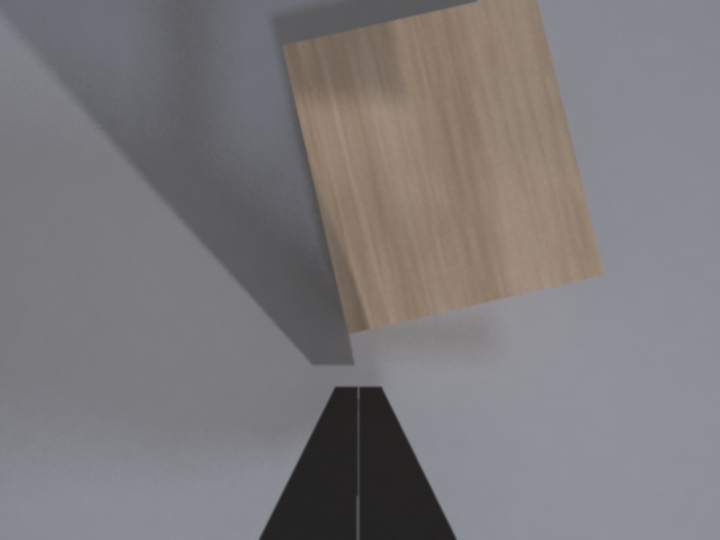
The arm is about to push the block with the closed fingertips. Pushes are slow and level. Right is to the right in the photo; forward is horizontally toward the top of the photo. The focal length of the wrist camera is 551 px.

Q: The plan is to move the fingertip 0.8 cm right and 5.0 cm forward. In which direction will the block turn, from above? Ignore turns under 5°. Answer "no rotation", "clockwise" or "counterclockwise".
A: clockwise

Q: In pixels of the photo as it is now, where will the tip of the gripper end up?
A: (385, 227)

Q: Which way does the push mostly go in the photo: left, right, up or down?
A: up

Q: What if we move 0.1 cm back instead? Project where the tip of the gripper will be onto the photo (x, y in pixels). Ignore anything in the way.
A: (358, 409)

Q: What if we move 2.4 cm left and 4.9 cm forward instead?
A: (272, 231)
